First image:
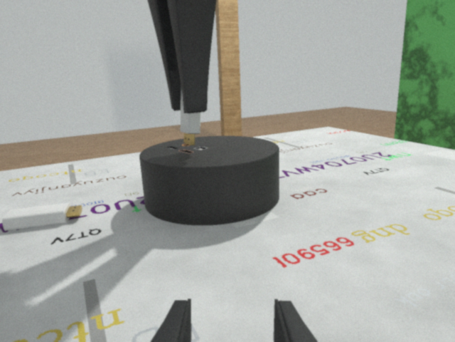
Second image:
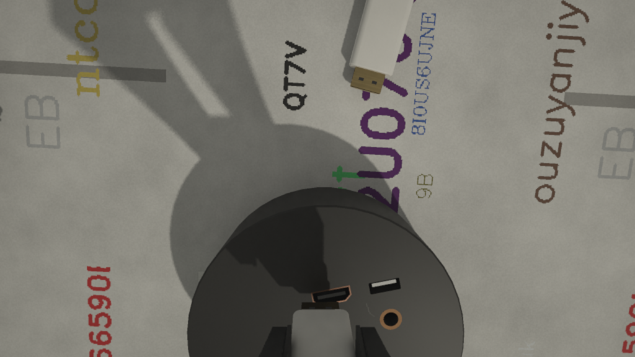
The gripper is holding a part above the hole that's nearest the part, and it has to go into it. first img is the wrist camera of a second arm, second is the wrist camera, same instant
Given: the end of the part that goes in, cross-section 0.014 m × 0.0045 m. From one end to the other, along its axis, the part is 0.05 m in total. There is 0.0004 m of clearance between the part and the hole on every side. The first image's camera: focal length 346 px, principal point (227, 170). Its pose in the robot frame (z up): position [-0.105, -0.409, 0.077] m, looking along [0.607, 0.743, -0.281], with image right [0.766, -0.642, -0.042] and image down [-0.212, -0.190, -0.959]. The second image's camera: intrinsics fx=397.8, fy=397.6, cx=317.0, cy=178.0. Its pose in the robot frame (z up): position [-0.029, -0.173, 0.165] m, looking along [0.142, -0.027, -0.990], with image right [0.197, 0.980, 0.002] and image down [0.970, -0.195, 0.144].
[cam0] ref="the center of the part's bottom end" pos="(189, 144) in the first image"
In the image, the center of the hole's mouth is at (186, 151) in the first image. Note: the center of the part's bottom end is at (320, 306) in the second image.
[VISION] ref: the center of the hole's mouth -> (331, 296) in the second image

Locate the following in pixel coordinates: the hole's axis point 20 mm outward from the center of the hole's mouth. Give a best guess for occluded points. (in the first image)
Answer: (184, 126)
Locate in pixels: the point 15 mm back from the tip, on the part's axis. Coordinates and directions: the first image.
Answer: (190, 124)
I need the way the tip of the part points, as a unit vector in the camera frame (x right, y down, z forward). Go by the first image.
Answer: [-0.04, 0.98, 0.21]
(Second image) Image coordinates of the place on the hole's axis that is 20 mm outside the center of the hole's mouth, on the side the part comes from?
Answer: (333, 321)
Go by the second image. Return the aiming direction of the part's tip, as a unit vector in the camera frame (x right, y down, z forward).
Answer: [-0.03, -0.25, 0.97]
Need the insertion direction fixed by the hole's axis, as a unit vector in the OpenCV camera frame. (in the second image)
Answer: [0.00, -0.14, 0.99]
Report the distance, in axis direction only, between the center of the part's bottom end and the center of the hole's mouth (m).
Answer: 0.0065 m
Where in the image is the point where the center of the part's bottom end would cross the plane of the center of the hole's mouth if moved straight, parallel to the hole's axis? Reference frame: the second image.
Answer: (319, 299)
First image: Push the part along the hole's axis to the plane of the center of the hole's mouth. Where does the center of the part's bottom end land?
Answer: (190, 152)
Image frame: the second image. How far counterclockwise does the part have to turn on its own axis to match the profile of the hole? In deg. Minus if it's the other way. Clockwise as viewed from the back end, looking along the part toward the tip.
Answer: 12
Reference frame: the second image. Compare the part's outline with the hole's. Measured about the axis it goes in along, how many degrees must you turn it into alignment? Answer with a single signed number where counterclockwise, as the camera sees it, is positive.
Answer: +12 degrees
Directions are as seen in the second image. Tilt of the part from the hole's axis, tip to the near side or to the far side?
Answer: near side
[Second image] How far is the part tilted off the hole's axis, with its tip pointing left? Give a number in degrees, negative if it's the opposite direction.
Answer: 1
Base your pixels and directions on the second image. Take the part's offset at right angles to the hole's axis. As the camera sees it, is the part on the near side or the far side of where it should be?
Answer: the far side
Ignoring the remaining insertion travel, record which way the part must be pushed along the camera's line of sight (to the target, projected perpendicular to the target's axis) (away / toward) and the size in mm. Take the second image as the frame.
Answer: Toward, 1.1 mm
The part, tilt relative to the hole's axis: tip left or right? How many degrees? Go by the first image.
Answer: left, 5°
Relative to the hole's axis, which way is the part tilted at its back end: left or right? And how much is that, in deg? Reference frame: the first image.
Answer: right, 5°
